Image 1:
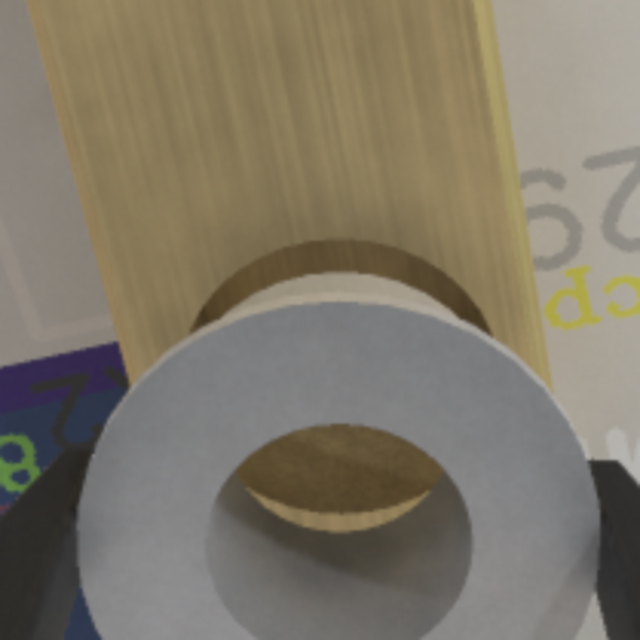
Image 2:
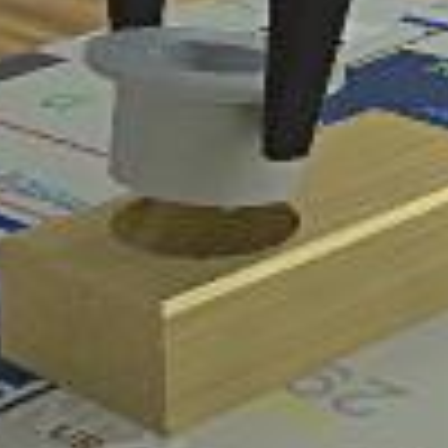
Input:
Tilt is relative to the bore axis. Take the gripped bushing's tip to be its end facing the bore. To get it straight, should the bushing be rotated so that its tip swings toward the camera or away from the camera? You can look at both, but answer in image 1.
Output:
Toward the camera
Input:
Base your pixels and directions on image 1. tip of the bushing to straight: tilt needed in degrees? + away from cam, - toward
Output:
-7°
